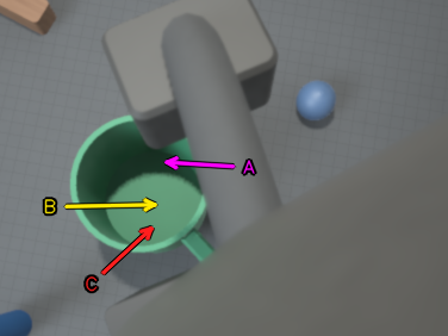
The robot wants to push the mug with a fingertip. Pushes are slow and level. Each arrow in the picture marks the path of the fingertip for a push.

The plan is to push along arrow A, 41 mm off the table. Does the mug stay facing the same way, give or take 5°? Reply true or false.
false
